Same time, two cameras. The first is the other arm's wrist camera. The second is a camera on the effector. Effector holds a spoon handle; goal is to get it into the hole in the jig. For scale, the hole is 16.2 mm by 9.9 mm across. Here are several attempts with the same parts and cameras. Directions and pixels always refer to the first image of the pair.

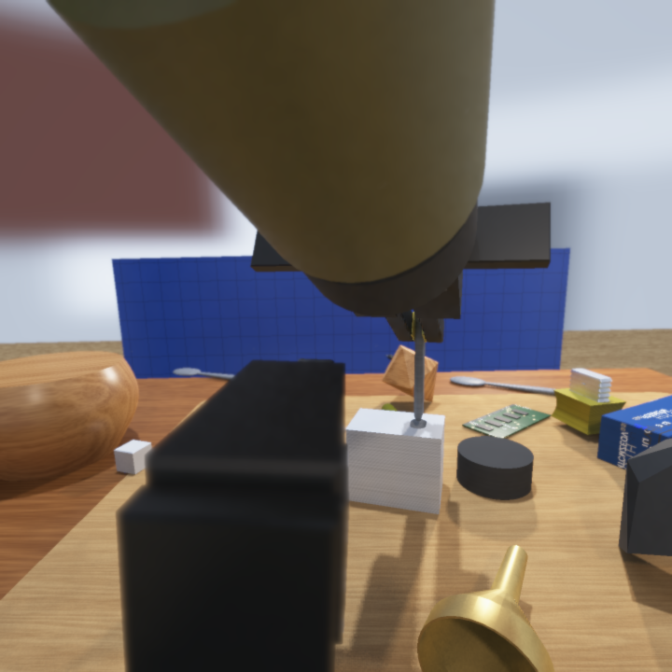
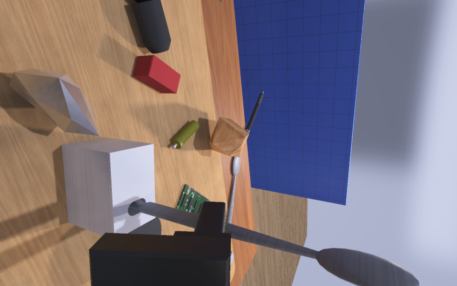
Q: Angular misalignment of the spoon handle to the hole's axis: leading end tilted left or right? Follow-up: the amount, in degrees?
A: 0°
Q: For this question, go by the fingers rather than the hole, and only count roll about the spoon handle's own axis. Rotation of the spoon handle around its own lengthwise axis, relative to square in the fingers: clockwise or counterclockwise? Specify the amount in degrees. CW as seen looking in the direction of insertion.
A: 0°
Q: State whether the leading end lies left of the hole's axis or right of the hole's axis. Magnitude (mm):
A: right, 0.2 mm
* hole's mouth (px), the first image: (418, 423)
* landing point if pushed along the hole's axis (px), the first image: (418, 421)

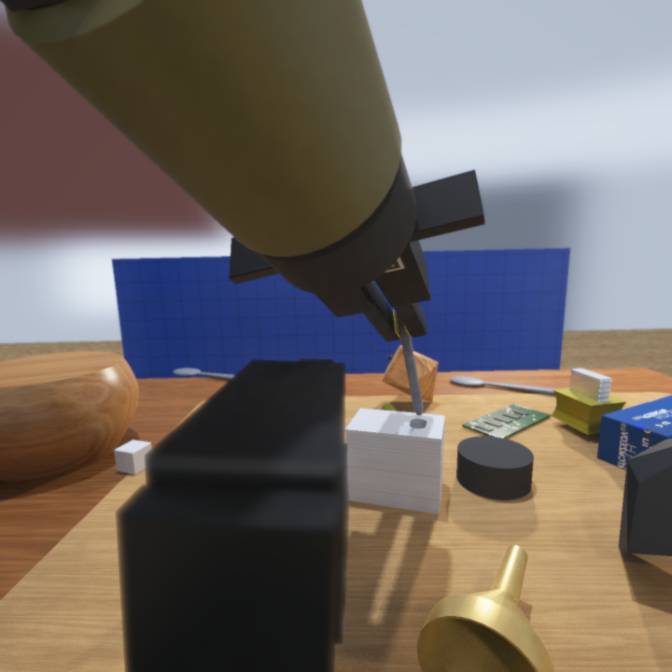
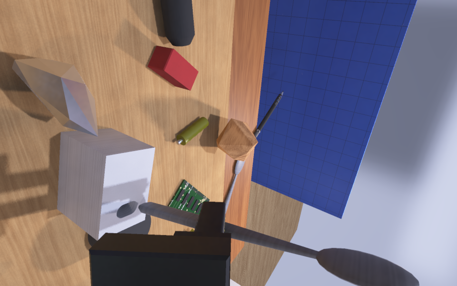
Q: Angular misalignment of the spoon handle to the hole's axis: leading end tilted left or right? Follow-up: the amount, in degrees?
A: right, 11°
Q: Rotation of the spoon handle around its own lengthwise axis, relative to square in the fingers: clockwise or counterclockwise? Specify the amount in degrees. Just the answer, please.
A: 0°
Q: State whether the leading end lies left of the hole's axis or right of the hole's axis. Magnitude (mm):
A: right, 0.8 mm
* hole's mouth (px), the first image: (418, 423)
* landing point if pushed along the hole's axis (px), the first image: (419, 417)
